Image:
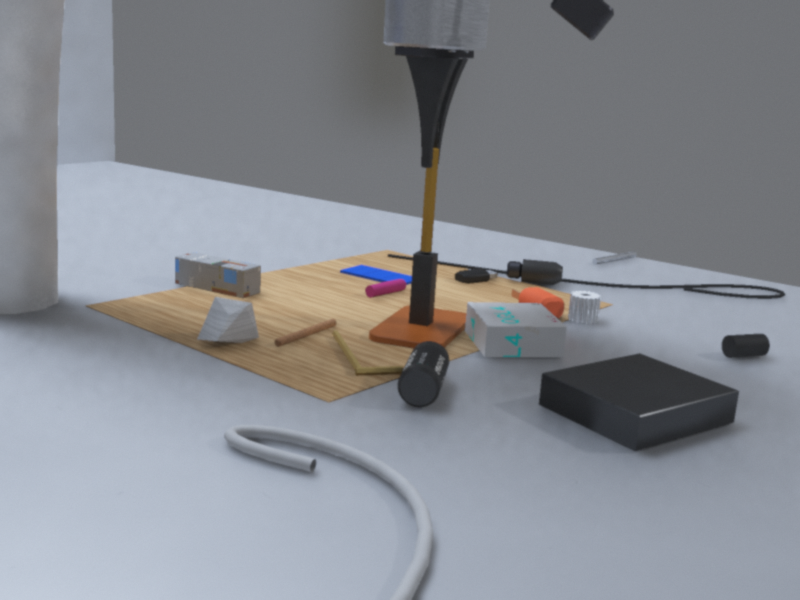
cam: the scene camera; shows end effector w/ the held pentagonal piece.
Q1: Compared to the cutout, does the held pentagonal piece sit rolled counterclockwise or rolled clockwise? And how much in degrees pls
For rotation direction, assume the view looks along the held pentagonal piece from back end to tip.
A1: Hard to tell from this view: somewhere between 13 degrees clockwise and 27 degrees counterclockwise. A closer look or another angle would help.
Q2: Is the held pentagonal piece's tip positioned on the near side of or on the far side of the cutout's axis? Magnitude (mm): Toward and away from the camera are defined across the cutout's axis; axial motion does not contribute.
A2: Unclear from this view: somewhere between 4 mm to the near side and 11 mm to the far side. I'd look again from closer, or from another side.
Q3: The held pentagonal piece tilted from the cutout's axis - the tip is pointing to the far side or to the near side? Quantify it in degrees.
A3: 0 degrees
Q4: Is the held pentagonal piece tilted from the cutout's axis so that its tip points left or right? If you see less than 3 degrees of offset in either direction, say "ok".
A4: ok
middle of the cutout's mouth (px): (425, 253)
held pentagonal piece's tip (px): (425, 251)
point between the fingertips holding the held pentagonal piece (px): (429, 166)
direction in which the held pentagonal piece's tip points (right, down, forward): [-0.06, 0.96, 0.25]
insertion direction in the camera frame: [-0.06, 0.96, 0.26]
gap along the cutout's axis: 2 mm
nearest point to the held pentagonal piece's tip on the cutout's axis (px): (425, 251)
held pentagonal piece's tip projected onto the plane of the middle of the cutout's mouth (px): (425, 253)
